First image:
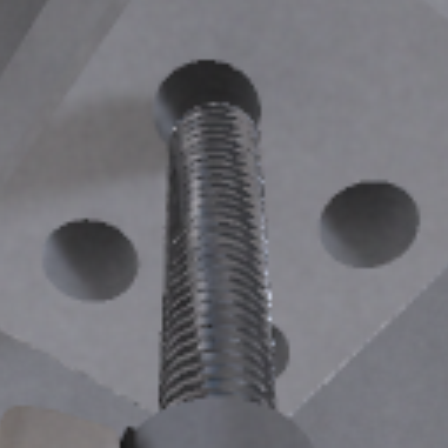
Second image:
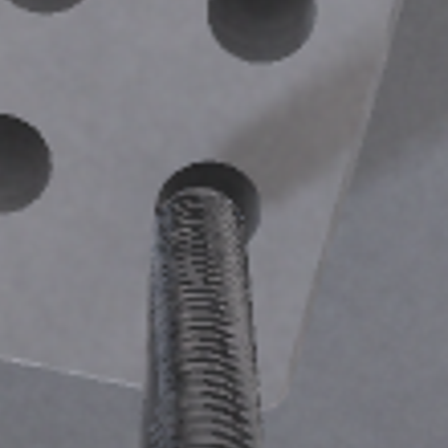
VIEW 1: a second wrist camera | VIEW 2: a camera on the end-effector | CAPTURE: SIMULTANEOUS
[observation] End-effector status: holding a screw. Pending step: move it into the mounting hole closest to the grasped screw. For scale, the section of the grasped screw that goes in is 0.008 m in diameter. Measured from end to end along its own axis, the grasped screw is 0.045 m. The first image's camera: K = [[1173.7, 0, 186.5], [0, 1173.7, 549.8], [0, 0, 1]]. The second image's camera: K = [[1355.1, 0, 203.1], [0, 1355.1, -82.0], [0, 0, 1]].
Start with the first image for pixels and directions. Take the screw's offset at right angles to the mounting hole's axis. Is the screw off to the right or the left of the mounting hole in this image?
The right
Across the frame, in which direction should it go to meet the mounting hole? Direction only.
left
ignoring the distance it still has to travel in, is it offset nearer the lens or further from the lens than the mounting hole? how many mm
further from the lens, 0.7 mm
